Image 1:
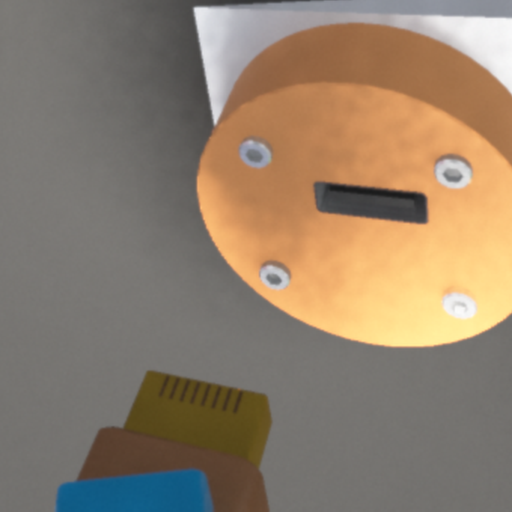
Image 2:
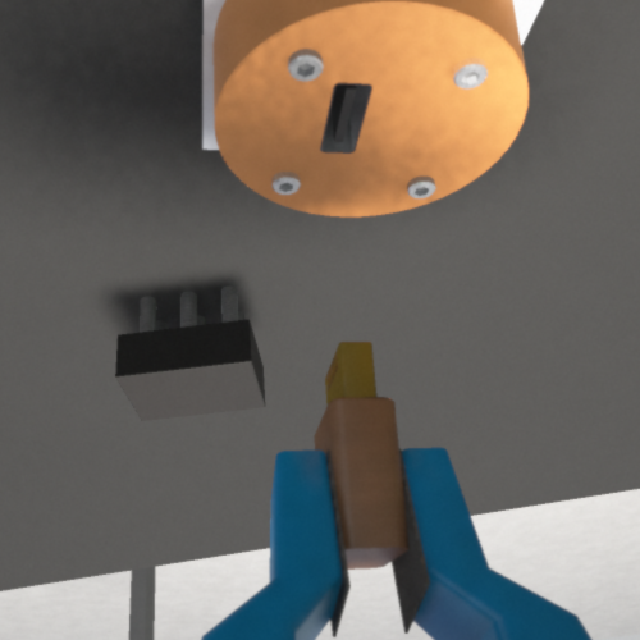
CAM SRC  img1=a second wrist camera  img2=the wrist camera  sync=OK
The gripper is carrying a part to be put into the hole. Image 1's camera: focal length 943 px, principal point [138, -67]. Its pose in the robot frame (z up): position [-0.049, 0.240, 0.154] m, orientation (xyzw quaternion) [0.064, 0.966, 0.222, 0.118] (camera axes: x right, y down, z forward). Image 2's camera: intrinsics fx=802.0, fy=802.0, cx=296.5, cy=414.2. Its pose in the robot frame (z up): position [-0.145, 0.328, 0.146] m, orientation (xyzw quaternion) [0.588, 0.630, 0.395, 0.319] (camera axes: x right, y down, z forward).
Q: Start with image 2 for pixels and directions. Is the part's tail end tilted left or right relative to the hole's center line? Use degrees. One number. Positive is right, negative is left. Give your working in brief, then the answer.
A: Tip at [347, 361]
30 mm back along its center line: [359, 516]
If it were straight, that would be at [358, 516]
The difference has a component of 1.4 px right
At about 5.65 px/mm, that's 1.4 / 5.65 = 0.2 mm
Its tail end leans asin(0.2 / 30) = 0° that way
Answer: 0
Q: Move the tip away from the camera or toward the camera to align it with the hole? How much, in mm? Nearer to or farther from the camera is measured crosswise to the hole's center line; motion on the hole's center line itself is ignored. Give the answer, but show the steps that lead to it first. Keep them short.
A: Image 2: tip at [347, 361], hole at [345, 120]
Image 1: tip at [208, 395], hole at [370, 202]
Let g be the gap along the axis, d the offset away from image 2's camera, and s the offset to the right in image 2
s ≈ -3.0 mm
In image 2 it looks 42.9 mm out along the axis: 0.77 g + 0.64 d + 0.01 s = 42.9
In image 1 it looks -15.7 mm across the axis (right is positive): -0.9 d + 0.43 s = -15.7
Solving: g = 42.4 mm, d = 16.0 mm
Answer: 16.0 mm toward
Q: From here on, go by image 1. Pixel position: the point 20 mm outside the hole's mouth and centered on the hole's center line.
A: [350, 290]
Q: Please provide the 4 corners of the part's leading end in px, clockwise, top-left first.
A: [146, 368], [267, 393], [273, 423], [153, 396]
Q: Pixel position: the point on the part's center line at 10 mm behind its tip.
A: [186, 459]
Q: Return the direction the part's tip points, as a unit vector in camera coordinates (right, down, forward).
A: [0.36, -0.46, 0.81]
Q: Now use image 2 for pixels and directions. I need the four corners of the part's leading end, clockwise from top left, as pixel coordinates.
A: [339, 341], [372, 341], [354, 378], [324, 379]
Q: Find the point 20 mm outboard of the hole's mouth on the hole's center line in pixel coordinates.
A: [352, 210]
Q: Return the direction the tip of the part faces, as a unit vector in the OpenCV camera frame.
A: [-0.05, -0.94, 0.33]
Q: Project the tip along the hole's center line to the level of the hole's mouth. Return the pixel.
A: [333, 173]
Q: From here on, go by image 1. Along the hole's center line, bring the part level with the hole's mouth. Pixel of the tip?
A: [278, 193]
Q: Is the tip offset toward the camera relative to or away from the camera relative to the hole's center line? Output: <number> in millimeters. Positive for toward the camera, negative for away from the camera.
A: -5.2
